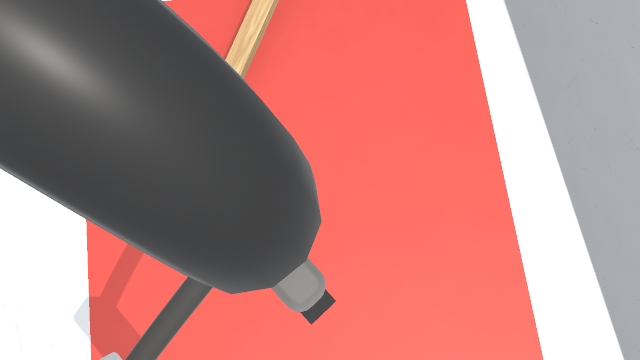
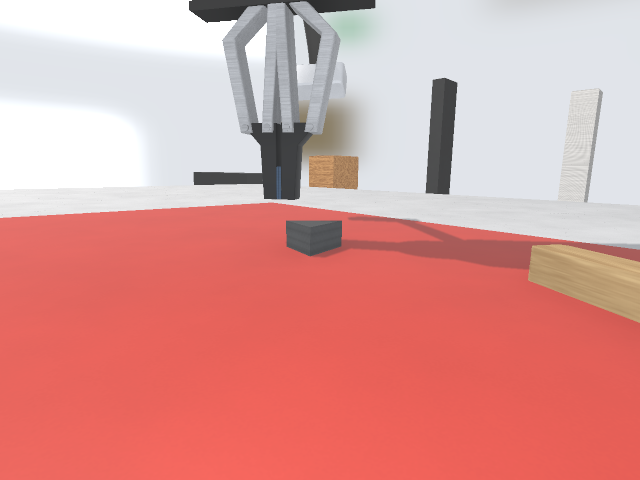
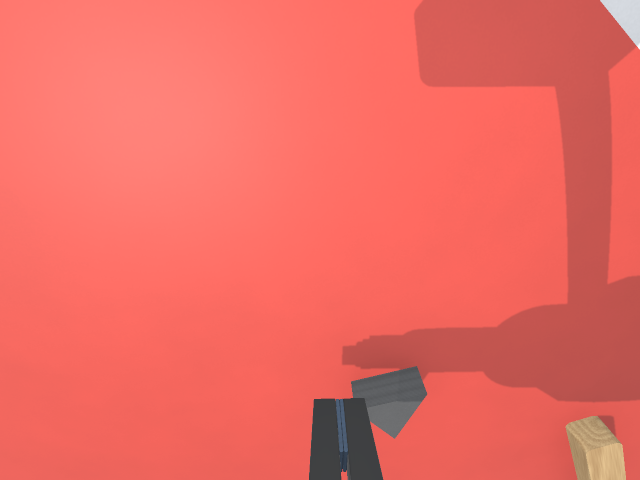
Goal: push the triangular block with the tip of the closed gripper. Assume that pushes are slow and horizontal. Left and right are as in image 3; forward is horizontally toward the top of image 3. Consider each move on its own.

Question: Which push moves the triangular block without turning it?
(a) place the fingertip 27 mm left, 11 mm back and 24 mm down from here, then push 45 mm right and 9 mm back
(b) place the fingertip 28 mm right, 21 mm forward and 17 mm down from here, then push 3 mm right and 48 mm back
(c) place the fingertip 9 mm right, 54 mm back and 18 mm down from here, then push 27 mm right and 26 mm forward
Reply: (a)

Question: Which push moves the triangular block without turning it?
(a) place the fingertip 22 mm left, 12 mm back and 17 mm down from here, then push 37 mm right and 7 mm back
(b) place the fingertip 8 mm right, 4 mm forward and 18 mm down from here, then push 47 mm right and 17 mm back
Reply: (a)

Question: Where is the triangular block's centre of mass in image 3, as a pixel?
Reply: (388, 400)

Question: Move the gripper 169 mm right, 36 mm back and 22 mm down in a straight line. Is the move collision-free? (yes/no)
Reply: yes

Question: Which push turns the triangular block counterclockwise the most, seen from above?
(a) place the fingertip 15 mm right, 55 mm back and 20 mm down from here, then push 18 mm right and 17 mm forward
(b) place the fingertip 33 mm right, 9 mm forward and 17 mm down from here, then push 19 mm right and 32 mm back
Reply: (a)

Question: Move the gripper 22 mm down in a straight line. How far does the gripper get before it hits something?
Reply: All the way
